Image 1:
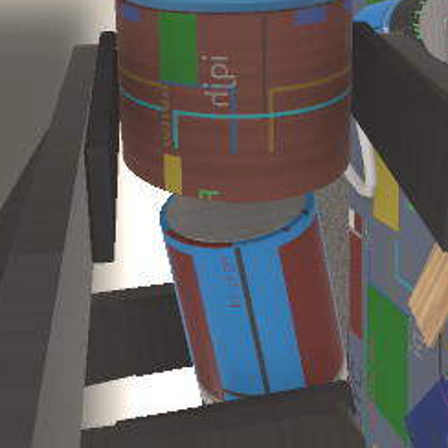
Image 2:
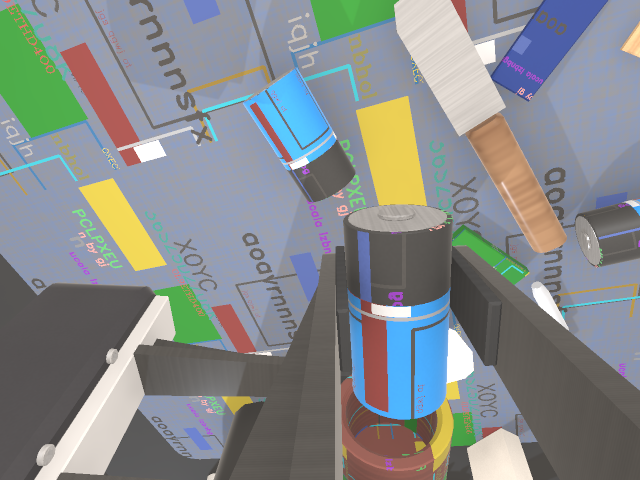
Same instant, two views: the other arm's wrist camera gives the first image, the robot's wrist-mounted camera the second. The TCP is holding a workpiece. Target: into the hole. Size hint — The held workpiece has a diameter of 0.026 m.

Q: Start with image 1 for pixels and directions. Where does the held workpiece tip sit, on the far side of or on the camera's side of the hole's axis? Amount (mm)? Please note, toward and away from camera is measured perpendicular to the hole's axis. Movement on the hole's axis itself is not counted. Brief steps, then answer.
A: Image 1: tip at (234, 201), hole at (233, 151)
Image 2: tip at (398, 385), hole at (390, 409)
Let g be the gap along the axis, d the offset away from image 1's camera, and s the offset to the right in image 1
s ≈ 0.1 mm
In image 1 it looks 8.1 mm out along the axis: 0.92 g - 0.39 d = 8.1
In image 2 it looks 2.1 mm across the axis (right is positive): 0.96 d - 0.27 s = 2.1
Solving: g = 9.7 mm, d = 2.2 mm
Answer: 2.2 mm to the far side
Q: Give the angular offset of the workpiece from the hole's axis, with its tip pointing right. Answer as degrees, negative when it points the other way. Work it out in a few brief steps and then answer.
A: Tip at (234, 201)
30 mm back along its center line: (267, 358)
If it were straight, that would be at (237, 361)
The difference has a component of 30.7 px right
At about 5.86 px/mm, that's 30.7 / 5.86 = 5.2 mm
Its back end leans asin(5.2 / 30) = 10° that way, so its tip points left
Answer: -10
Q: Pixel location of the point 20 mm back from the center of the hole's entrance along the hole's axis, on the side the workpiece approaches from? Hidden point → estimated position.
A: (235, 265)
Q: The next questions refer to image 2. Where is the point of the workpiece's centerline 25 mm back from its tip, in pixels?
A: (397, 307)
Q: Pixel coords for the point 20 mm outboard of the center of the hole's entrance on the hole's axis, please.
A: (391, 360)
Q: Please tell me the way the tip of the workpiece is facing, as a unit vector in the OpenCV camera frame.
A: [0.08, 0.94, 0.32]
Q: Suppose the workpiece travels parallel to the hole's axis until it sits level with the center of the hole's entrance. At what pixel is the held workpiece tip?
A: (397, 408)
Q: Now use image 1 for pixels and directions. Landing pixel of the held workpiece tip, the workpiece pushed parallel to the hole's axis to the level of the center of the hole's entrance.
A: (233, 146)
